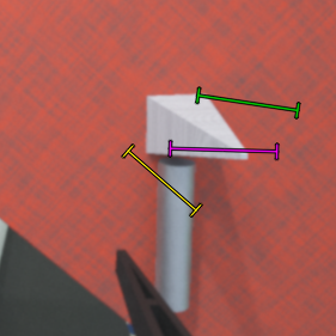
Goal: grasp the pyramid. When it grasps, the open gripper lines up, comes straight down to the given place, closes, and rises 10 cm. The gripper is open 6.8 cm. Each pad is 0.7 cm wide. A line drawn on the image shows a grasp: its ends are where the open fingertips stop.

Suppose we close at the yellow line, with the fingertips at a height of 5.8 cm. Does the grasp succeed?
No
